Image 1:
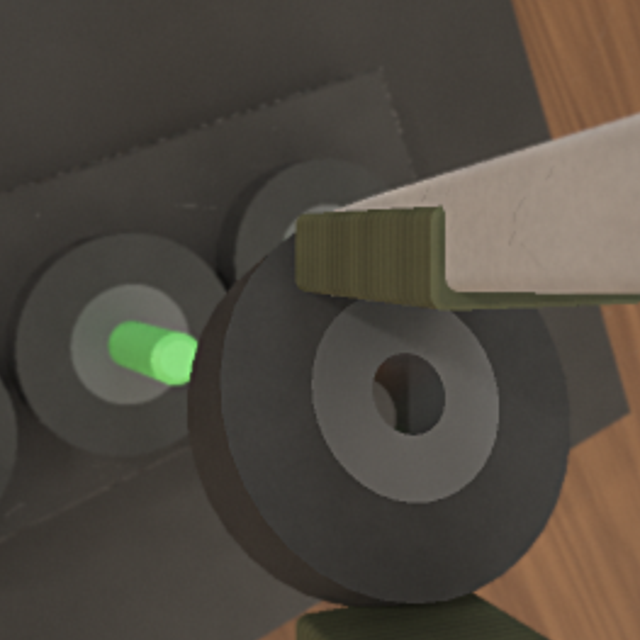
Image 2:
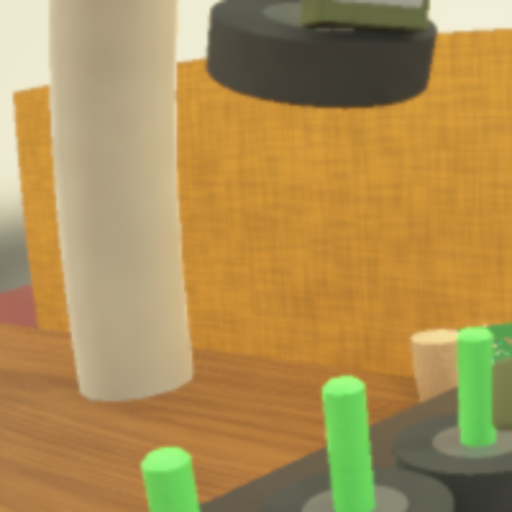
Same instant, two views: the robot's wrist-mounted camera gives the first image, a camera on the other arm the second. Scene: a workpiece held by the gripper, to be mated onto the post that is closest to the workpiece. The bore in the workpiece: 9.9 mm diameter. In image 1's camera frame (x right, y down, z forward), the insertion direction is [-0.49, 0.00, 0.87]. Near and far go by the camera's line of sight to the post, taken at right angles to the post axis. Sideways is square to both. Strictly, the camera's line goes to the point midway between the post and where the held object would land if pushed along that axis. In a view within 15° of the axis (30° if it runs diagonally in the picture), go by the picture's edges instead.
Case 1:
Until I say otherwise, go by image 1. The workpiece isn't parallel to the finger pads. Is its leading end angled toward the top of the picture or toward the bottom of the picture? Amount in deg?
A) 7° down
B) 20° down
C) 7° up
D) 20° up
B
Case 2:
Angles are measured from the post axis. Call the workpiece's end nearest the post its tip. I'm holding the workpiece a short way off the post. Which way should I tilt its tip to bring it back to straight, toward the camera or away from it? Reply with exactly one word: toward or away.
toward
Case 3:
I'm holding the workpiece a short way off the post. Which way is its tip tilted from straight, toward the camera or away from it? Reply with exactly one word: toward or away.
away
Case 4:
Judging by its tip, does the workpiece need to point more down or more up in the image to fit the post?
up
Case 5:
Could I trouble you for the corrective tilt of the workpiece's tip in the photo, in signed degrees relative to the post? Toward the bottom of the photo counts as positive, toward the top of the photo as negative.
-18°
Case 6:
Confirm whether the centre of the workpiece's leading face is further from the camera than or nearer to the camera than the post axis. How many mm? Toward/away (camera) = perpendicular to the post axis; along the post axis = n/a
2 mm further
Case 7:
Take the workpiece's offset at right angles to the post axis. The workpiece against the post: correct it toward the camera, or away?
toward the camera
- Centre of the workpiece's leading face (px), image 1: (361, 414)
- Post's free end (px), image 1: (179, 359)
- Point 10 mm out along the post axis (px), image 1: (197, 365)
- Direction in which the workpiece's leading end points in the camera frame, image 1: [-0.45, 0.33, 0.83]
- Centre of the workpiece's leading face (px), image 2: (317, 73)
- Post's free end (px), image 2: (343, 381)
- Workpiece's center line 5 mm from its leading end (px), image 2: (319, 51)
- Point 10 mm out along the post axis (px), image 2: (339, 338)
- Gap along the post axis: 68 mm
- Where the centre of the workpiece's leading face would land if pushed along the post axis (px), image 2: (335, 383)
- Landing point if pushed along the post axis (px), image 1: (188, 359)
